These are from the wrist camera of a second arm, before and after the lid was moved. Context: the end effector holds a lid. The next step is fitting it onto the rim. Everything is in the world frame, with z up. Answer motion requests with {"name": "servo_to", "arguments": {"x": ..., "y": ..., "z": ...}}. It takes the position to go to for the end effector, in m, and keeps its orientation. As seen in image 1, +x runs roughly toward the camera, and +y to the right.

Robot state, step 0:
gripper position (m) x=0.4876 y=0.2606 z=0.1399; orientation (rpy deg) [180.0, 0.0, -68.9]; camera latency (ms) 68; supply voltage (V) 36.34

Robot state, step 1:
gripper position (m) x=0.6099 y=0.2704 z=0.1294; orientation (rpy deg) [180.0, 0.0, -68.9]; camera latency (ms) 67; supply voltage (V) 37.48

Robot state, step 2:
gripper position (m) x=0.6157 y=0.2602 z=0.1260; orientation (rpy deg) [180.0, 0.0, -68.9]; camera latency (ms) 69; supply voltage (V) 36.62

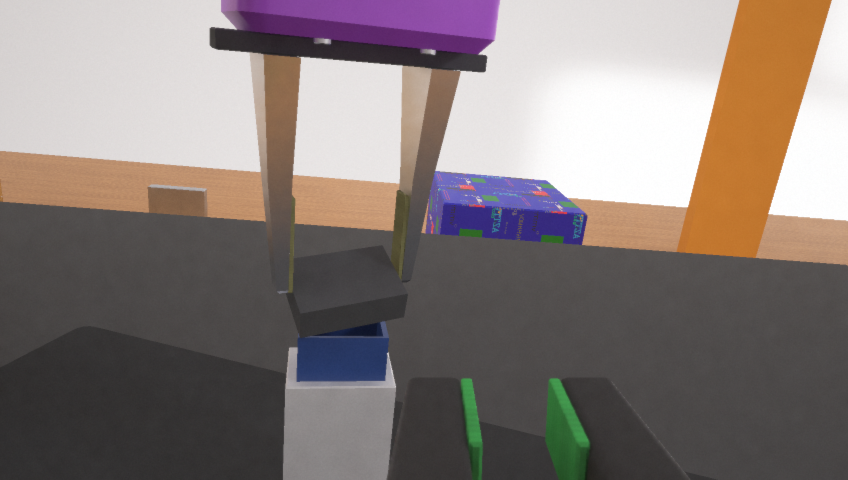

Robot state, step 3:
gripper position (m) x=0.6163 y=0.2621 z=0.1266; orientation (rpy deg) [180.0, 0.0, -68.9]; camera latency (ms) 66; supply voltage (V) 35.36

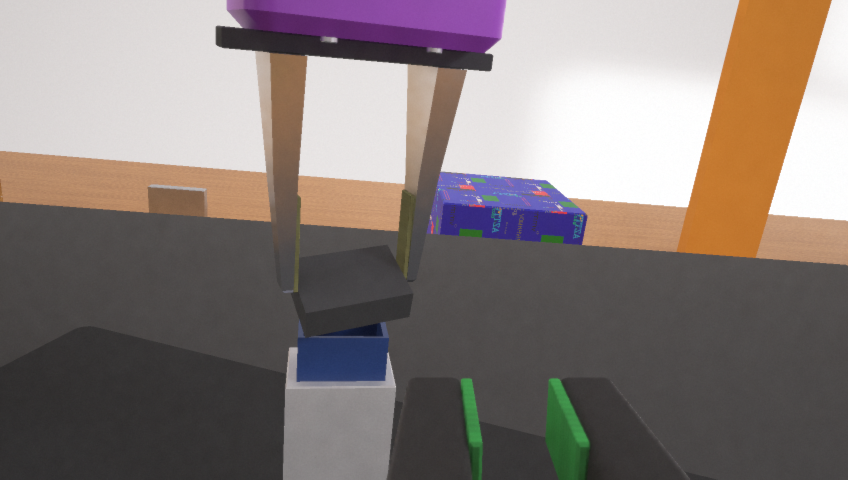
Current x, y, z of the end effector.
x=0.6163 y=0.2621 z=0.1266
